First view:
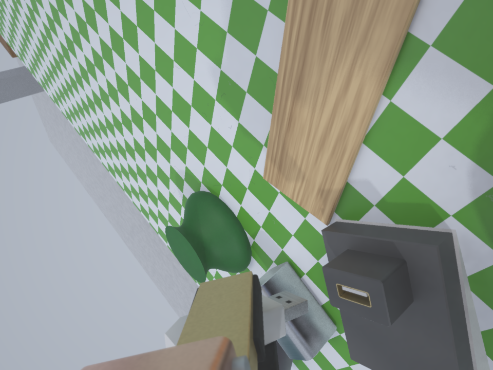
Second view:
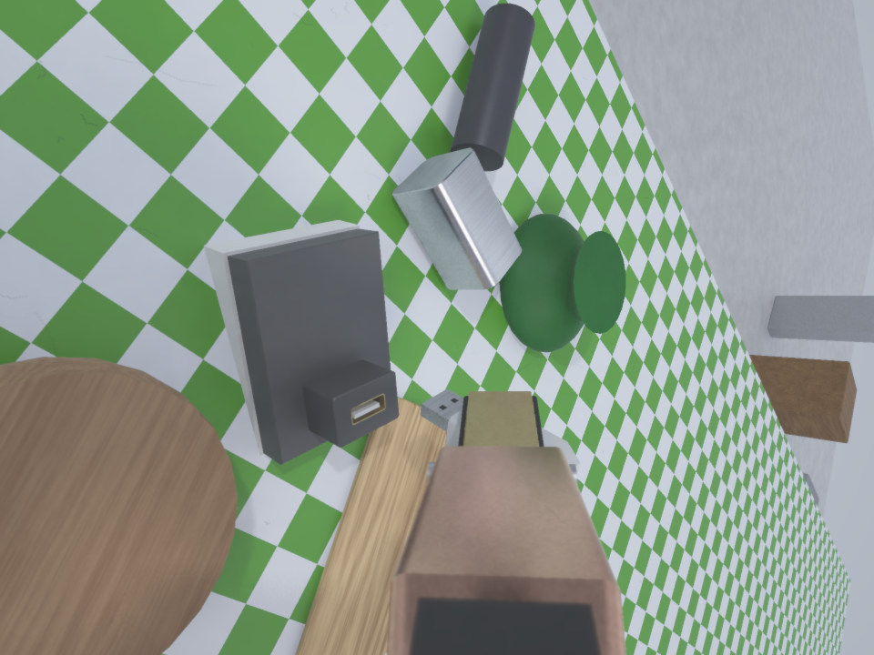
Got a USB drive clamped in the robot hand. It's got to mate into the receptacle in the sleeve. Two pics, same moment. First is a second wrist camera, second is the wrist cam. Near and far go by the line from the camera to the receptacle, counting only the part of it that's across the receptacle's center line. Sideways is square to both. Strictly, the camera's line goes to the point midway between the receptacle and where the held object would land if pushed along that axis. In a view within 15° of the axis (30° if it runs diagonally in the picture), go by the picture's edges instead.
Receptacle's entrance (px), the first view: (353, 295)
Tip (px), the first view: (296, 300)
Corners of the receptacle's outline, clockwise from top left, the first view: (336, 284), (368, 293), (370, 306), (339, 296)
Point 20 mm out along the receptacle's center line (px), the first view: (314, 327)
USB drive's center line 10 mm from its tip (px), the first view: (274, 309)
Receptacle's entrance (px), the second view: (368, 408)
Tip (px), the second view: (433, 401)
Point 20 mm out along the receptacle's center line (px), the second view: (415, 430)
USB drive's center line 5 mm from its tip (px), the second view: (446, 409)
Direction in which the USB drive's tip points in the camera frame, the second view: [-0.75, -0.37, 0.55]
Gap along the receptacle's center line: 12 mm
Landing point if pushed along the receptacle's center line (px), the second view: (405, 390)
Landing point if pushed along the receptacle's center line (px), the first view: (318, 284)
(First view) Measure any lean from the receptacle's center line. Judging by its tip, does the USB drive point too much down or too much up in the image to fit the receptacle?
down
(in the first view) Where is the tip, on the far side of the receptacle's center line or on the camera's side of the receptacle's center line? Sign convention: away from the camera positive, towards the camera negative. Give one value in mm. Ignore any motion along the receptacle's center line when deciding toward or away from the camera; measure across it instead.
12
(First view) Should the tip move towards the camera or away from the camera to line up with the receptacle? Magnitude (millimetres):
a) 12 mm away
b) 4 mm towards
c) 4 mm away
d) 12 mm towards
d
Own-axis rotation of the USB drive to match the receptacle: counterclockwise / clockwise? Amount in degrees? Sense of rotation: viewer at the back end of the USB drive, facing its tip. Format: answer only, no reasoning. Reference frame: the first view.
0°
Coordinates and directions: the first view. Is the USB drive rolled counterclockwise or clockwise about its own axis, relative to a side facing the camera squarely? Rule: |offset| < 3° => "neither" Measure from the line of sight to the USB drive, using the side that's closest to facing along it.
Clockwise
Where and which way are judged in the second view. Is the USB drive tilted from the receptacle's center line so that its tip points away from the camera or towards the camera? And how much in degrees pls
9° towards
